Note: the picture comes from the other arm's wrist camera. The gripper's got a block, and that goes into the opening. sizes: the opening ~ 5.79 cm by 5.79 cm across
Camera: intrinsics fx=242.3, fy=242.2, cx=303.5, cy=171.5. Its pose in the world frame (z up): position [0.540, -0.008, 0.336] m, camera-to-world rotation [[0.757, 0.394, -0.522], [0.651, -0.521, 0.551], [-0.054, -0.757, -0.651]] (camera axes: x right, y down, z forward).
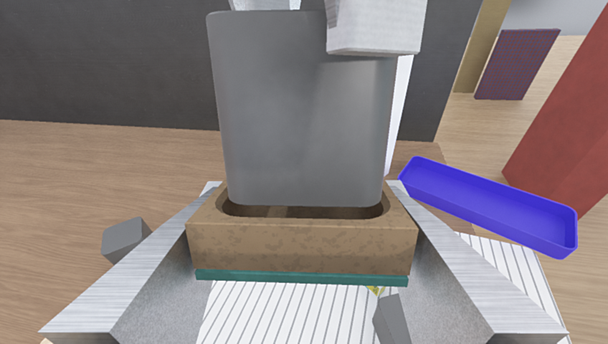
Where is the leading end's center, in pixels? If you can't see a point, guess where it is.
(306, 176)
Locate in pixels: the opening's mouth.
(304, 179)
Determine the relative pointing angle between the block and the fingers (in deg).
0 degrees
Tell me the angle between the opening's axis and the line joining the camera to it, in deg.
67 degrees
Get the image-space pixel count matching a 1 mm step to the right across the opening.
2.3
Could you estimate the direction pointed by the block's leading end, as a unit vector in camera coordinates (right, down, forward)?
[0.00, 0.93, 0.36]
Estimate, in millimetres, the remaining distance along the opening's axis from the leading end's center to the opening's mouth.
3 mm
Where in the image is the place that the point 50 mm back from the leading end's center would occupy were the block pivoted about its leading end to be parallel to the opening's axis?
(306, 40)
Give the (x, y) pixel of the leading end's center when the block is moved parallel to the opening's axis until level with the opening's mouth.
(306, 182)
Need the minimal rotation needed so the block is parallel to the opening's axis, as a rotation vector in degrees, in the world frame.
[0, 0, 0]
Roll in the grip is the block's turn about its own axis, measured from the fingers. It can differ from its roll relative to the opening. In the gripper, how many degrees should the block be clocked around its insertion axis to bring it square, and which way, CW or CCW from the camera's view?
28° CCW
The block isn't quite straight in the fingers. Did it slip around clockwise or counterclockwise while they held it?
It slipped around clockwise, 28 degrees.
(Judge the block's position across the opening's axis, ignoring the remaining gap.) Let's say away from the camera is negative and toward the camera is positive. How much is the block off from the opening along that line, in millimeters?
+3 mm
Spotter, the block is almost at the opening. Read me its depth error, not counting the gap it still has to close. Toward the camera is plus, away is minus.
+3 mm
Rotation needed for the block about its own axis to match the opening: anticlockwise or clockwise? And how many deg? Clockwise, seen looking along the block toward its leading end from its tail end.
0 degrees
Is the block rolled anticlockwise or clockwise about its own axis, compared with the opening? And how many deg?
0 degrees
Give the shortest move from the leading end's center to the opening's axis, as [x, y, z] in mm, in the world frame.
[-2.2, 1.4, -0.8]
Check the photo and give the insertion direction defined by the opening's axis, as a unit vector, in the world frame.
[0.18, -0.29, -0.94]
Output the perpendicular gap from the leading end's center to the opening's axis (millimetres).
3 mm
